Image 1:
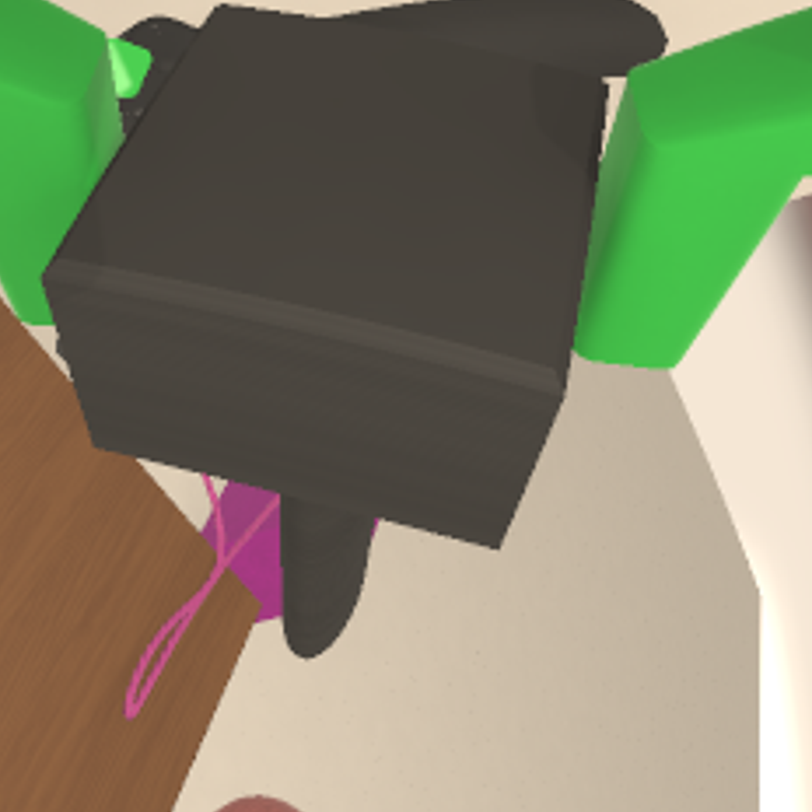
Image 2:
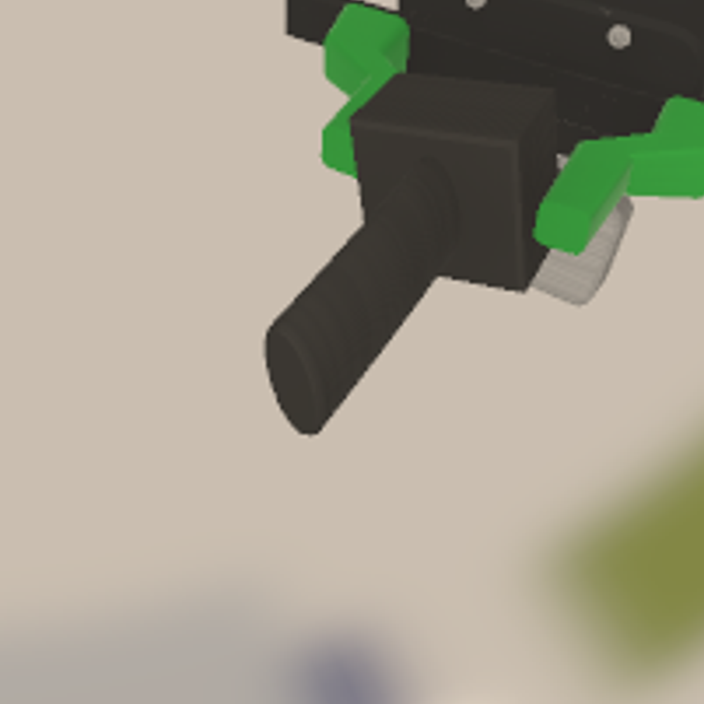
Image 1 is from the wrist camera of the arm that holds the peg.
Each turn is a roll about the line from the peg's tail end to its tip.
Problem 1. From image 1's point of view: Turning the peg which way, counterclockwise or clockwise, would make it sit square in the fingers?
counterclockwise

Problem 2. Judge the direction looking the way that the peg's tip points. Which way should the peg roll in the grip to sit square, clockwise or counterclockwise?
counterclockwise

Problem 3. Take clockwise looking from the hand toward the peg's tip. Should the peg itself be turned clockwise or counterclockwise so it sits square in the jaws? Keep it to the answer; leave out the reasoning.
counterclockwise

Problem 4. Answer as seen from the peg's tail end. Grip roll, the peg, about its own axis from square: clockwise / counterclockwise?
clockwise
